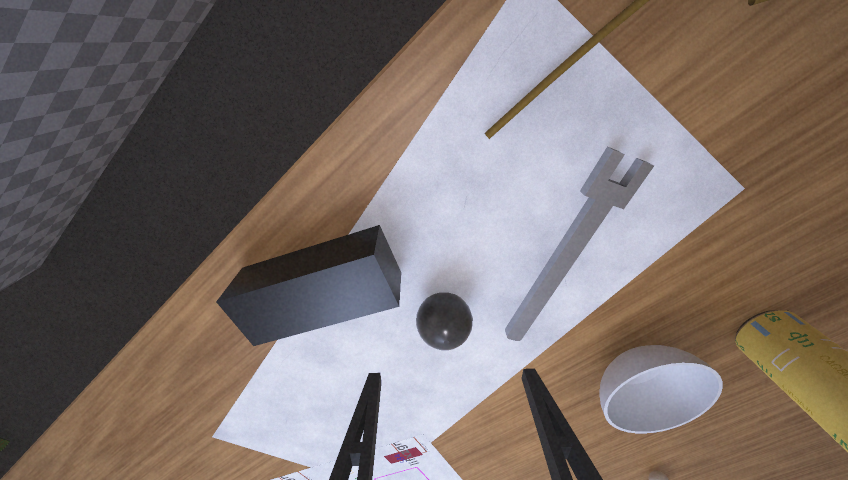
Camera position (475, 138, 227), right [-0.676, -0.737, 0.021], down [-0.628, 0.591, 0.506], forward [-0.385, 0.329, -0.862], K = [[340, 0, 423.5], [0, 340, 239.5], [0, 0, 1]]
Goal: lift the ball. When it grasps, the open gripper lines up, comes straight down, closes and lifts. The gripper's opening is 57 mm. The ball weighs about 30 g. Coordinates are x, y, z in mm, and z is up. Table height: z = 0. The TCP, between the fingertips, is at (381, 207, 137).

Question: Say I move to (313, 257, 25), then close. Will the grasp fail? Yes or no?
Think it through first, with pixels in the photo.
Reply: Open fingertips: (410, 327) and (481, 325)
Their height above the table: 25 mm
Way in: clear.
The fingers overlap it by 20 mm from their tips.
Width at the pads: 44 mm
Once gripped, the pads press on it about 10° from head-on.
Weight: about 30 g
Center of mass: (444, 320), 4 mm horizontally from the middle of where it's gripped
The pads can hold that.
Answer: No

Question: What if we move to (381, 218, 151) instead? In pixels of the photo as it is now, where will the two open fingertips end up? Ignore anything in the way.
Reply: (356, 423) and (507, 419)

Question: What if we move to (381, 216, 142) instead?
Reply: (364, 399) and (507, 395)
